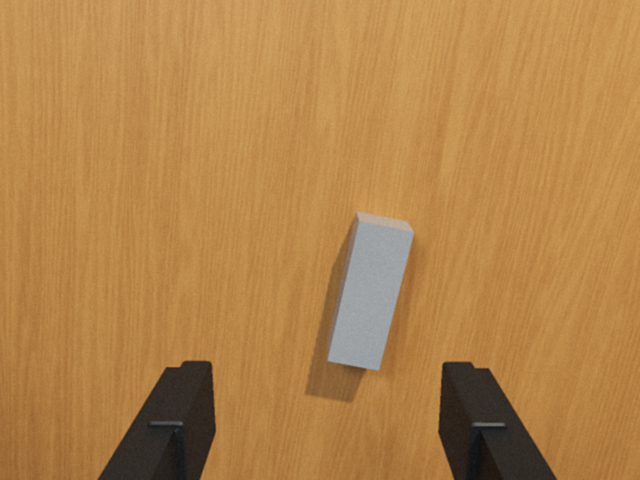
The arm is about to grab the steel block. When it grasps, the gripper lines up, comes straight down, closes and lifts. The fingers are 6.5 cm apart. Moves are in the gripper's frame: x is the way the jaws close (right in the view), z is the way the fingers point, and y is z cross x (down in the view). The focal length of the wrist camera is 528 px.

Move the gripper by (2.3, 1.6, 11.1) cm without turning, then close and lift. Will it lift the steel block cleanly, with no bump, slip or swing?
No

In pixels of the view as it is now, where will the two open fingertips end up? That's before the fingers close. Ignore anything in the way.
(307, 305) and (437, 306)

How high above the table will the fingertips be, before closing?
2.9 cm

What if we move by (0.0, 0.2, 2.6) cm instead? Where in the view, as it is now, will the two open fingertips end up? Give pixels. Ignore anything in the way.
(230, 359) and (423, 360)

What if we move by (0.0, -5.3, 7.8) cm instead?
(246, 179) and (406, 178)
